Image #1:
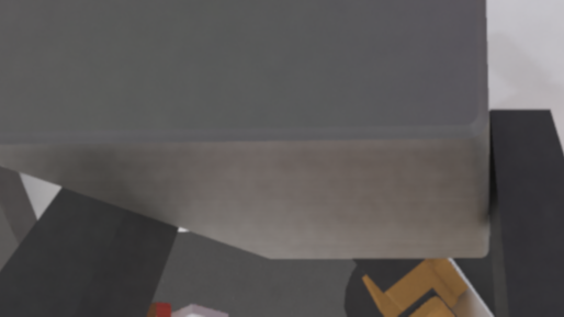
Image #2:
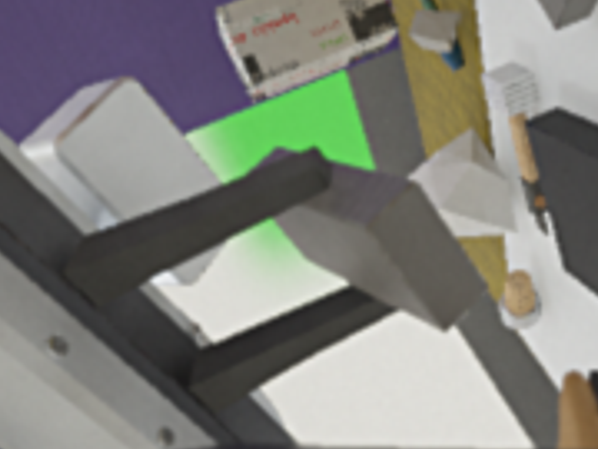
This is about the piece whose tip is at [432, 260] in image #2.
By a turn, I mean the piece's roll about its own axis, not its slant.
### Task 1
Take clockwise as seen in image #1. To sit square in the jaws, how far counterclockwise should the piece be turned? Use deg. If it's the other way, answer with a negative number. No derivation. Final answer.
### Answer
0
